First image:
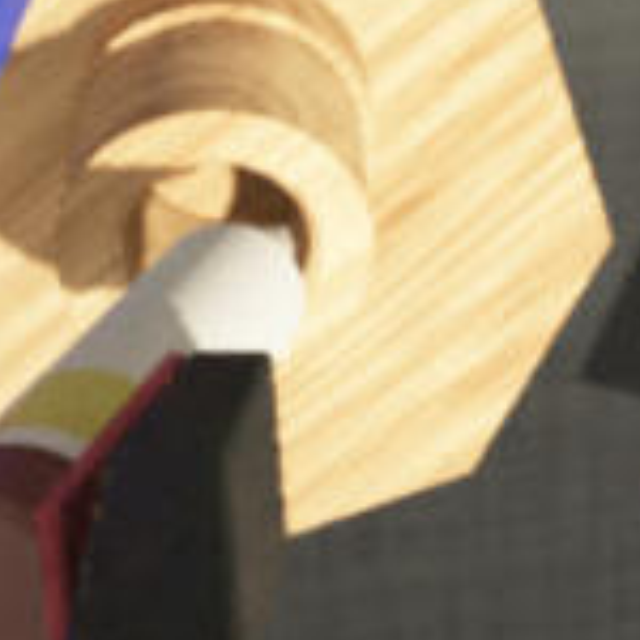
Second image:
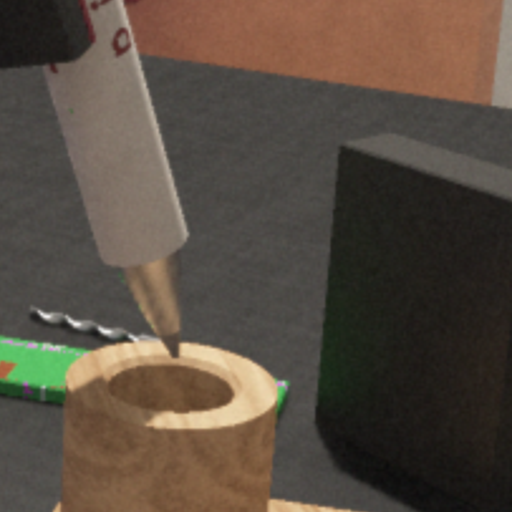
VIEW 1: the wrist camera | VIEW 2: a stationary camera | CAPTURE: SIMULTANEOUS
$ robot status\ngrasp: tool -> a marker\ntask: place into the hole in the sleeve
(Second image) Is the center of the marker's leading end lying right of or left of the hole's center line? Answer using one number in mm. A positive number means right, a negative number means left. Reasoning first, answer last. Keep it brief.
Leading end at (176, 356), hole at (171, 382)
Gap along the axis ≈ 1.6 mm
Pushed straight in, it lands at (175, 363)
Its miss has a component of 3.4 px right
Scale that way ≈ 5.15 px/mm
Offset = 3.4 / 5.15 = 0.7 mm
Final answer: +0.7
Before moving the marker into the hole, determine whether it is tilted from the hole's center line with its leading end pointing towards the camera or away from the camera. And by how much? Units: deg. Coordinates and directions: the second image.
Away, 7°
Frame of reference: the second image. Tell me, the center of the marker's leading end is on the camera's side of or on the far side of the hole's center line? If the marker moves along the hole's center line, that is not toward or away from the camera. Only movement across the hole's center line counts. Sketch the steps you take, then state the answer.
The second image: leading end at (176, 356), hole at (171, 382)
The first image: leading end at (283, 229), hole at (217, 251)
Let g be the gap along the axis, d the offset away from the second image's camera, and s the offset to the right in the second image
s ≈ 0.7 mm
In the second image it looks 5.3 mm out along the axis: 0.91 g + 0.41 d = 5.3
In the first image it looks 8.2 mm across the axis (right is positive): 0.84 d + 0.54 s = 8.2
Solving: g = 1.6 mm, d = 9.3 mm
Final answer: Far side
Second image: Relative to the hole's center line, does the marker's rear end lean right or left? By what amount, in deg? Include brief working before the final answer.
Leading end at (176, 356)
50 mm back along its center line: (110, 130)
If it were straight, that would be at (190, 112)
The difference has a component of 78.7 px left
At about 5.35 px/mm, that's 78.7 / 5.35 = 14.7 mm
Its rear end leans asin(14.7 / 50) = 17° that way, so its leading end points right
Final answer: Left, 17°
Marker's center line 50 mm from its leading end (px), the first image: (160, 378)
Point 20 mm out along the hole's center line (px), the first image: (211, 335)
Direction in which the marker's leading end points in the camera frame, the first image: [0.02, -0.20, 0.98]
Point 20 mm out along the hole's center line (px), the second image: (176, 286)
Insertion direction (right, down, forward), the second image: [-0.01, 0.95, 0.32]
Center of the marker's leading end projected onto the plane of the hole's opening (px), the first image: (283, 223)
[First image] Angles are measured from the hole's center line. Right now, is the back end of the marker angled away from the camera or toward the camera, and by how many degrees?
Toward the camera, 12 degrees
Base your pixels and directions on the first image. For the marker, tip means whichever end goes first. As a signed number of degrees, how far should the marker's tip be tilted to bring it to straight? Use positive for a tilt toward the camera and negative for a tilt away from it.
+12°
